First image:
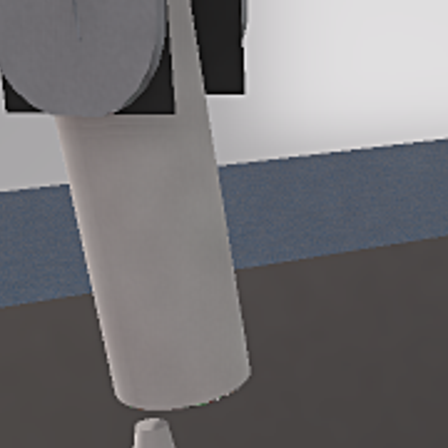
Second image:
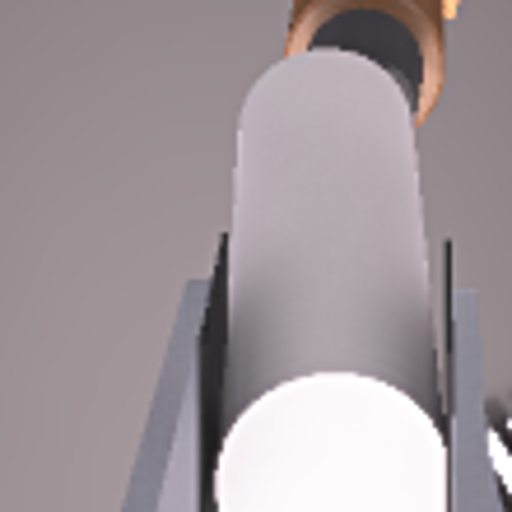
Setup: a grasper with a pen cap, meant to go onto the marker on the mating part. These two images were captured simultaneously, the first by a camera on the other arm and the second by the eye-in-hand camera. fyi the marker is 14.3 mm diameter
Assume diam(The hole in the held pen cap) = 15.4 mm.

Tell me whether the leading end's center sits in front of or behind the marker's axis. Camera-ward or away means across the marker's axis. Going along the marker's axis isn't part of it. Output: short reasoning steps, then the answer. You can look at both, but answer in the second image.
The second image: leading end at [325, 130], marker at [357, 142]
The first image: leading end at [183, 382], marker at [151, 424]
Let g be the gap along the axis, d the offset away from the second image's camera, and s the offset to the right in the second image
s ≈ -3.5 mm
In the second image it looks -0.8 mm out along the axis: 0.44 g + 0.9 d + 0.02 s = -0.8
In the first image it looks 5.3 mm out along the axis: 0.93 g + 0.22 d - 0.31 s = 5.3
Solving: g = 5.3 mm, d = -3.4 mm
Answer: In front

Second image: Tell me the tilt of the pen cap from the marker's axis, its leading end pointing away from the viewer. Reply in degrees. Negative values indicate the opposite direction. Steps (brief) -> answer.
Leading end at [325, 130]
50 mm back along its center line: [332, 470]
If it were straight, that would be at [288, 425]
The difference has a component of 40.8 px away from the viewer
At about 12.33 px/mm, that's 40.8 / 12.33 = 3.3 mm
Its tail end leans asin(3.3 / 50) = 4° that way, so its leading end points toward the viewer
Answer: -4

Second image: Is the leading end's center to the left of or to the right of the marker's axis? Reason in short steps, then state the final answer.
Leading end at [325, 130], marker at [357, 142]
Gap along the axis ≈ 5.3 mm
Pushed straight on, it lands at [328, 107]
Its miss has a component of 32.0 px to the left
Scale that way ≈ 9.19 px/mm
Offset = 32.0 / 9.19 = 3.5 mm
Answer: Left

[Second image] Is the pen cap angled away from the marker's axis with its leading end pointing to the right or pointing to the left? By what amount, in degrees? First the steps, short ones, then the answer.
Leading end at [325, 130]
50 mm back along its center line: [332, 470]
If it were straight, that would be at [288, 425]
The difference has a component of 49.4 px to the right
At about 12.57 px/mm, that's 49.4 / 12.57 = 3.9 mm
Its tail end leans asin(3.9 / 50) = 4° that way, so its leading end points to the left
Answer: 4 degrees left
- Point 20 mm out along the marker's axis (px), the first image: [138, 282]
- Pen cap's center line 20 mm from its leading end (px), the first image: [156, 240]
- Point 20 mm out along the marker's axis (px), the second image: [348, 238]
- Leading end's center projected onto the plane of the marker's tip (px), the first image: [186, 418]

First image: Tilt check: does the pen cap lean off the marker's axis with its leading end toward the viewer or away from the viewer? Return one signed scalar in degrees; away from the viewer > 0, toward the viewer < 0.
2

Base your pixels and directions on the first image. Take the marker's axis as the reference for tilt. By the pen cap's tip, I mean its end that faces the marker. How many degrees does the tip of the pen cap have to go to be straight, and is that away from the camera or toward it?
2°, toward the camera
